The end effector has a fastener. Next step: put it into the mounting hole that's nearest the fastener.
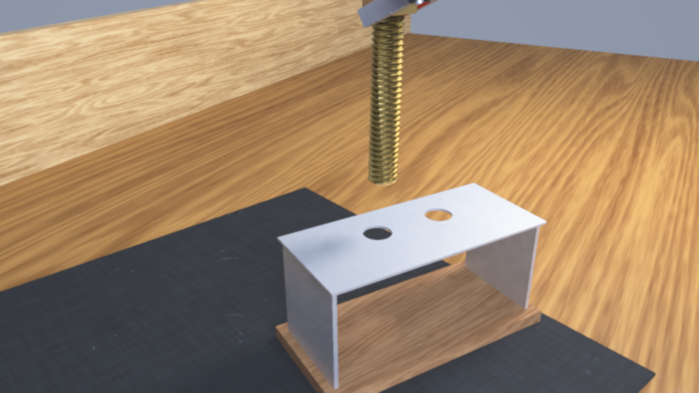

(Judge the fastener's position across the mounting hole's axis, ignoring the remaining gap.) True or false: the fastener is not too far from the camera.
False

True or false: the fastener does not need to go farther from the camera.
True

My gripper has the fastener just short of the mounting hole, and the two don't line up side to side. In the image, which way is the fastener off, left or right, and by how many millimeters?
Right, 2.8 mm

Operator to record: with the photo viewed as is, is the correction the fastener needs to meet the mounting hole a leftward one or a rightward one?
Leftward
